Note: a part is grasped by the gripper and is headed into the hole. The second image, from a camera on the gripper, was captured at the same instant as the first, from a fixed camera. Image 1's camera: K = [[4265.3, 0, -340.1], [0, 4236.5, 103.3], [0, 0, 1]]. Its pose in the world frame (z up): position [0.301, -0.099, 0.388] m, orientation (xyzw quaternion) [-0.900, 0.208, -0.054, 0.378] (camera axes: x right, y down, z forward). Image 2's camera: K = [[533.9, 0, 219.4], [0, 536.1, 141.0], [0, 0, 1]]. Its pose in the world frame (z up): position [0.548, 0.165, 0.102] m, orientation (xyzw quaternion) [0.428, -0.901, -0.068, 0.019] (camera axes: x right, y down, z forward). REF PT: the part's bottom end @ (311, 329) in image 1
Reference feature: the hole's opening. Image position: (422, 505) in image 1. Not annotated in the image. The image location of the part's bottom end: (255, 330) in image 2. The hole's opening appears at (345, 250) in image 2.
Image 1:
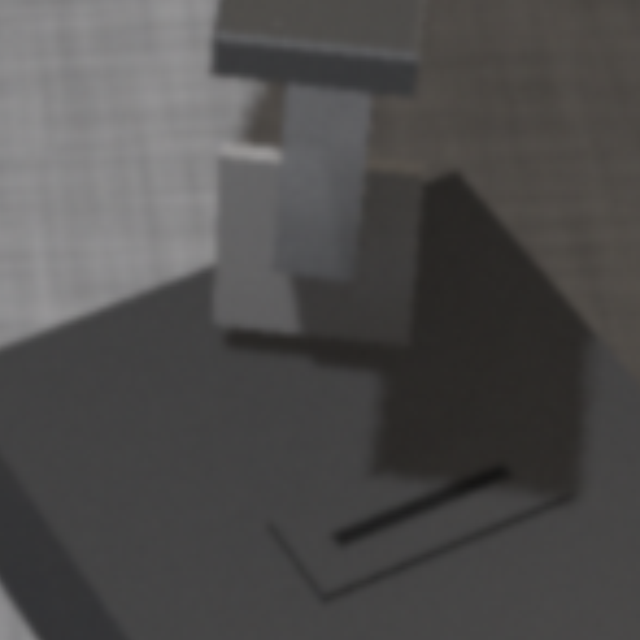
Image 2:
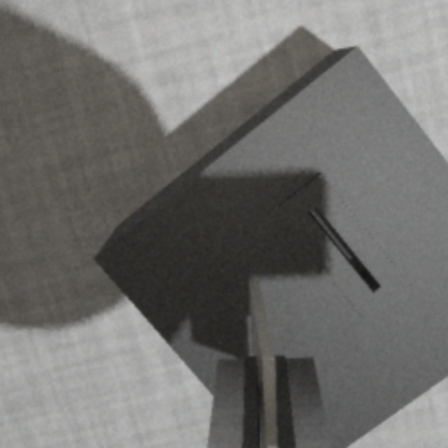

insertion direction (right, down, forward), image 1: [0.06, 0.70, 0.71]

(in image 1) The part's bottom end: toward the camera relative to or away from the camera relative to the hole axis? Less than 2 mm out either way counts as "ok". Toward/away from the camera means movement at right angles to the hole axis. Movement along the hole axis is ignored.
away

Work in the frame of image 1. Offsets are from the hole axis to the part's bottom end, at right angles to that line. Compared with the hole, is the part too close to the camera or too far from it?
Too far
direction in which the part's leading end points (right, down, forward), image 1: [0.07, 0.68, 0.73]
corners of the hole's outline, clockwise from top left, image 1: (329, 534), (503, 462), (513, 476), (339, 548)

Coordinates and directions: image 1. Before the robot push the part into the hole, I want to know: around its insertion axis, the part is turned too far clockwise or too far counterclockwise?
Too far clockwise

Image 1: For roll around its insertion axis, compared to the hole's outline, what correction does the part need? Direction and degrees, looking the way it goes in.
Counterclockwise 36.4°
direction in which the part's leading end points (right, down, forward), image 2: [-0.01, -0.15, 0.99]
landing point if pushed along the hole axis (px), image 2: (254, 318)

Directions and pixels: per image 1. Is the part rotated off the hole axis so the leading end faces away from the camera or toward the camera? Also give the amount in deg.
2.1° away
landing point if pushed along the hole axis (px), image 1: (308, 359)
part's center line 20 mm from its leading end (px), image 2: (264, 383)
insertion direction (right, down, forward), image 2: [0.03, -0.14, 0.99]
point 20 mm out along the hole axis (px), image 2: (366, 285)

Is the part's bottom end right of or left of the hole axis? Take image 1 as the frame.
left
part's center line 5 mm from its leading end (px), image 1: (312, 303)

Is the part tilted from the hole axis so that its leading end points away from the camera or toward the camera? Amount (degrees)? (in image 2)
1.0° toward

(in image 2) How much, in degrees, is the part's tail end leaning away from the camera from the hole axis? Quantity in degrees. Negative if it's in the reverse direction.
1.0
